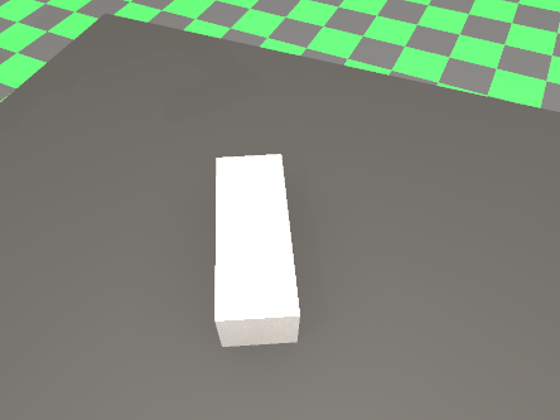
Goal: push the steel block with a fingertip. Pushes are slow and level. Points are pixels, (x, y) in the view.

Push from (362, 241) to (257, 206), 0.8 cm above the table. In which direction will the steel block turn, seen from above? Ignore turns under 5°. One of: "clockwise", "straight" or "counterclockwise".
counterclockwise
